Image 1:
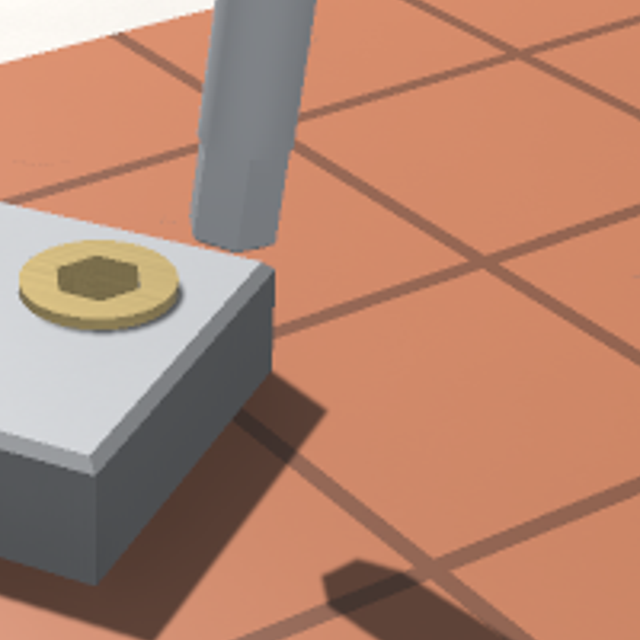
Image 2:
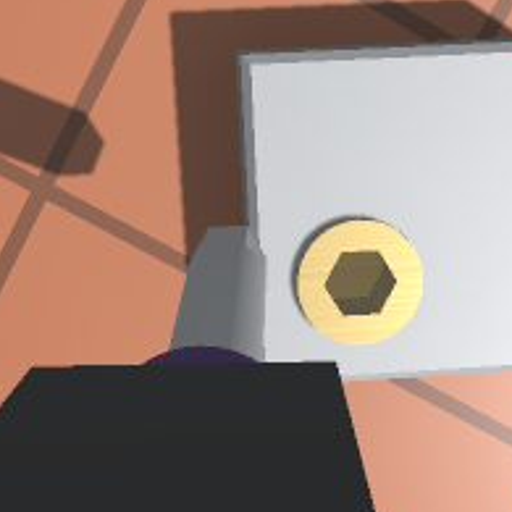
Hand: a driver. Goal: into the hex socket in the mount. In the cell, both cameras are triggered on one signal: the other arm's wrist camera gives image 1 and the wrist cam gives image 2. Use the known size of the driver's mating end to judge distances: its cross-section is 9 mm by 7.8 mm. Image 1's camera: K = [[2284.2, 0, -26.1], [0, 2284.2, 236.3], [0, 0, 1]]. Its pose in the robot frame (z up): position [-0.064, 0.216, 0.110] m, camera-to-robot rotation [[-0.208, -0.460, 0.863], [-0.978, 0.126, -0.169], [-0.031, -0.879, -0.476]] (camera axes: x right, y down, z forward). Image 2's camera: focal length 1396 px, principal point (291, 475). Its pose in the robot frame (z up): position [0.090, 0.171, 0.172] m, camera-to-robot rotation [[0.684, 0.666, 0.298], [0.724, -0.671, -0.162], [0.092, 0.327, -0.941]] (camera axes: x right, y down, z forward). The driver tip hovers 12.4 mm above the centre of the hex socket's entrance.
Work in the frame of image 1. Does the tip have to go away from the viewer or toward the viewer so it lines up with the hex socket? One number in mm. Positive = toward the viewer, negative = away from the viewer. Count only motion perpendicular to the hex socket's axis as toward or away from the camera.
-13
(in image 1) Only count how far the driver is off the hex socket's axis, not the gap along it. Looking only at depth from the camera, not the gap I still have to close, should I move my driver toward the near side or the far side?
Toward the far side.
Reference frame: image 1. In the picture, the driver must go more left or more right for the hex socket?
More left
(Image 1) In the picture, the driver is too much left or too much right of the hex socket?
Too much right
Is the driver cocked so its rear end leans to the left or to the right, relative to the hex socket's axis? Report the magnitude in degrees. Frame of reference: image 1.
Right, 6°
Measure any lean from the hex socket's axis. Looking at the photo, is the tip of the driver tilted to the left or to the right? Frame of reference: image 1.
To the left.
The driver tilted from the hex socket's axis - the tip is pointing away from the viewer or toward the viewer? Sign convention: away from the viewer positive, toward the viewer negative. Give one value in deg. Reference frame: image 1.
-1
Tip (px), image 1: (231, 234)
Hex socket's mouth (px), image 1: (98, 278)
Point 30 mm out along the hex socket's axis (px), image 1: (96, 7)
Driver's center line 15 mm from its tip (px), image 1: (252, 89)
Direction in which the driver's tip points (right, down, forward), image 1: [-0.08, 0.88, 0.46]
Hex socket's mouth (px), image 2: (360, 283)
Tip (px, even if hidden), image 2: (229, 257)
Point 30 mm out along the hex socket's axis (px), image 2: (398, 337)
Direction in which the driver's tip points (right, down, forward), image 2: [-0.01, -0.39, 0.92]
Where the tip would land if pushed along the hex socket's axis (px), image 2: (224, 240)
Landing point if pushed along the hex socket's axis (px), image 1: (228, 346)
